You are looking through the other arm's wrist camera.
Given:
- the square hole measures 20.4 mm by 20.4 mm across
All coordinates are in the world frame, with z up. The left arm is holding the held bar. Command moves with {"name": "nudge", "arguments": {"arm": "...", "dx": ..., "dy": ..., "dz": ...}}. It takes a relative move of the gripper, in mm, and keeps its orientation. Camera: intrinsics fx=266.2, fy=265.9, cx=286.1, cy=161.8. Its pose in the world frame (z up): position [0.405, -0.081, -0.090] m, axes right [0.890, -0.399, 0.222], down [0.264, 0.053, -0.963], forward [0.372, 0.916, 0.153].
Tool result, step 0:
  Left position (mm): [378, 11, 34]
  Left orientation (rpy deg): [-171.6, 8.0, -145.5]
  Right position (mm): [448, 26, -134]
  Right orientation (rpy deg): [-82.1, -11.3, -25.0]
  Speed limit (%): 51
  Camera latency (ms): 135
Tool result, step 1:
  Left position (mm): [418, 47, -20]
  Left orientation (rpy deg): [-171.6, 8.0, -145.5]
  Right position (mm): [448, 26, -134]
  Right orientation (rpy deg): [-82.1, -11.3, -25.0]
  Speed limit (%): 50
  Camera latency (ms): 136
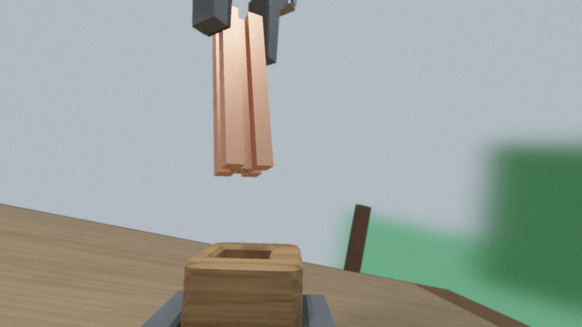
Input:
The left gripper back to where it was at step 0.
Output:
{"name": "nudge", "arguments": {"arm": "left", "dx": -40, "dy": -36, "dz": 54}}
